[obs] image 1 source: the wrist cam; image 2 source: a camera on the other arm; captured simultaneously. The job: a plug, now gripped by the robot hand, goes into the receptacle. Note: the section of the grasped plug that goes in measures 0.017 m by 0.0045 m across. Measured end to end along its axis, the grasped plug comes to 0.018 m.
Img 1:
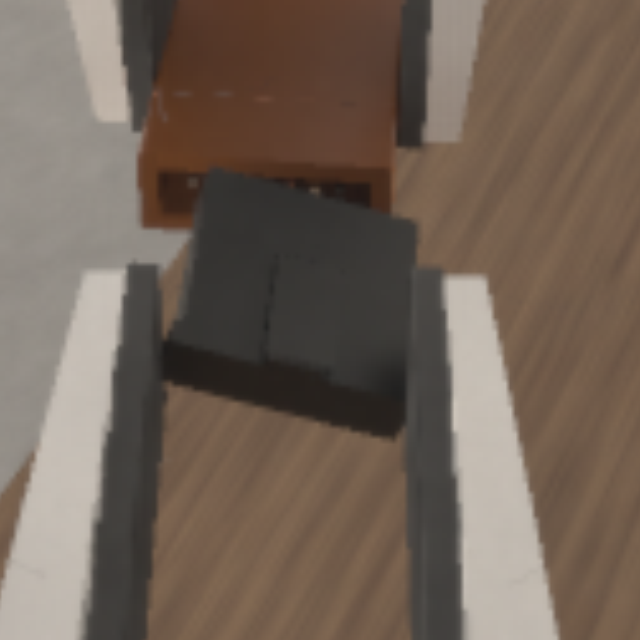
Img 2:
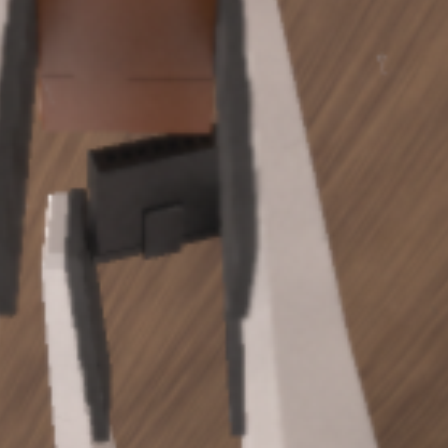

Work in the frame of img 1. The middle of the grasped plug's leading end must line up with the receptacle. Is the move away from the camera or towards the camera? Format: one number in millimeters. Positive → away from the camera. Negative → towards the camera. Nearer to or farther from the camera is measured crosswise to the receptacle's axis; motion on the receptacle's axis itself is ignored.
2.9

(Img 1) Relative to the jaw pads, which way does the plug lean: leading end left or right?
right

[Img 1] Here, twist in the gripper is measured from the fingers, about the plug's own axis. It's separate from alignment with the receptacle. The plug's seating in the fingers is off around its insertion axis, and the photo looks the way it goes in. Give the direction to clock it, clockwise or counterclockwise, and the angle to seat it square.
counterclockwise, 16°

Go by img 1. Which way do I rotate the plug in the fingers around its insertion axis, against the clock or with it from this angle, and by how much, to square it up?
Against the clock, 16°

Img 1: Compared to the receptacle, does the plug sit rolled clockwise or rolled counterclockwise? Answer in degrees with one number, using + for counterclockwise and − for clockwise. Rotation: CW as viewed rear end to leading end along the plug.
-17

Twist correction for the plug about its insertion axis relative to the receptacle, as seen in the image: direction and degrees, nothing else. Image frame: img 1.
counterclockwise 17°

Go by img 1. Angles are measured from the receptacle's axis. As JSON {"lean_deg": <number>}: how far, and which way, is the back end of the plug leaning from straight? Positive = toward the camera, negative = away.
{"lean_deg": -8}

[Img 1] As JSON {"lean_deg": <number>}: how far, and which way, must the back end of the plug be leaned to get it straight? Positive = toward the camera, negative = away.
{"lean_deg": 8}

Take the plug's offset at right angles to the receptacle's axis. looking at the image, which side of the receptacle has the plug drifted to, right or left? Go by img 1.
right
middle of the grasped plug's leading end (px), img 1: x=308, y=209
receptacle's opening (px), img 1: x=263, y=199
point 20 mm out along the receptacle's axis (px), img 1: x=234, y=372
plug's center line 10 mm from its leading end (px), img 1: x=295, y=307
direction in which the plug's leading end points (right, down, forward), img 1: [0.10, -0.69, 0.71]
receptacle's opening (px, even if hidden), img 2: x=126, y=110
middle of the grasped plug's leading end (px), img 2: x=158, y=148
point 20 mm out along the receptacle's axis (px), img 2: x=126, y=226
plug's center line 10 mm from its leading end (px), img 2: x=156, y=198
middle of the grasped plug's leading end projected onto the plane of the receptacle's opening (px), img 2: x=158, y=124
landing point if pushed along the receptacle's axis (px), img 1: x=312, y=178

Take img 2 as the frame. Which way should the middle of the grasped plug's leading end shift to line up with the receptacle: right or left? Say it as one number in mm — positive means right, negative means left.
-3.9

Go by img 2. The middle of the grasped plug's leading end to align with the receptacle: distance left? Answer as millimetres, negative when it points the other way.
3.9

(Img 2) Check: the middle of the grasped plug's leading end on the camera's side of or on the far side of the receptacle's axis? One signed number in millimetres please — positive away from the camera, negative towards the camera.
-2.5

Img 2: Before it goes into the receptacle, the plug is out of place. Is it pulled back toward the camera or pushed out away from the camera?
Pulled back

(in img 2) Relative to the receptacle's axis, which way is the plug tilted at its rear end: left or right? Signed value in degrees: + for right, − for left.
0
